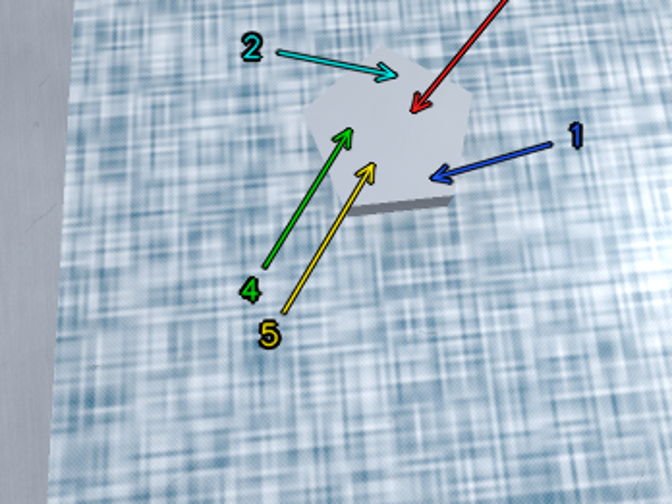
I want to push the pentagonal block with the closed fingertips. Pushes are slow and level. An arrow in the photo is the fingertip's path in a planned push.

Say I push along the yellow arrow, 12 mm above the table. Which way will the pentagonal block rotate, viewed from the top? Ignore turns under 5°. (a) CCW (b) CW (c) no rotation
c
